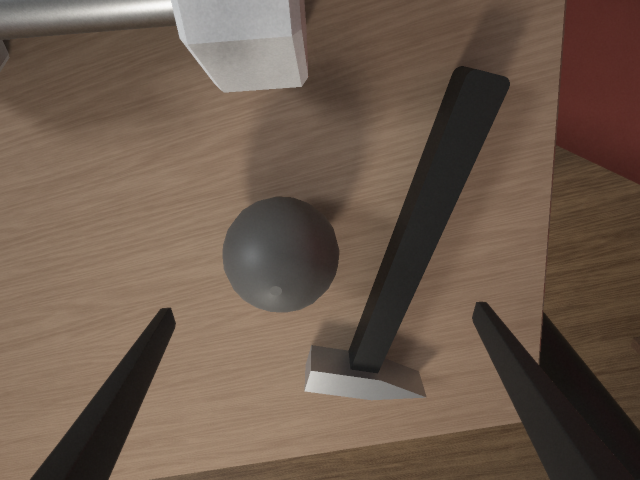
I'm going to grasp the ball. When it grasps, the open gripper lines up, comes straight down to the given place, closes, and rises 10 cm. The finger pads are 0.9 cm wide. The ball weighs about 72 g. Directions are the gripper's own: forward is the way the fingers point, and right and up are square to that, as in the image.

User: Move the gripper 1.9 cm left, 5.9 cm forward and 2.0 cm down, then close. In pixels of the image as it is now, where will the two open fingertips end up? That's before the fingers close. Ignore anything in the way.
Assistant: (186, 265) and (384, 261)

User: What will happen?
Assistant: It's held firmly, and lifts cleanly.

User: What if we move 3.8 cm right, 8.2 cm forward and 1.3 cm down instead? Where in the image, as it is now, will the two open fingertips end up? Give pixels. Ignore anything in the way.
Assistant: (297, 229) and (479, 225)

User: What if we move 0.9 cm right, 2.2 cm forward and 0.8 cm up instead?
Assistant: (213, 257) and (480, 252)

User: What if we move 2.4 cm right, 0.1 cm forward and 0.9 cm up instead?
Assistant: (242, 290) and (553, 284)

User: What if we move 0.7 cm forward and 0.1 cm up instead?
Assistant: (180, 300) and (466, 294)

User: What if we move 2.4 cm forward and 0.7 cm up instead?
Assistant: (191, 260) and (454, 255)

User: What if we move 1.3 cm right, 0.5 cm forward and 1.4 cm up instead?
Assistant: (208, 273) and (516, 267)

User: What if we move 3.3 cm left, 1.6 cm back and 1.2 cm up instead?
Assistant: (29, 323) and (388, 317)
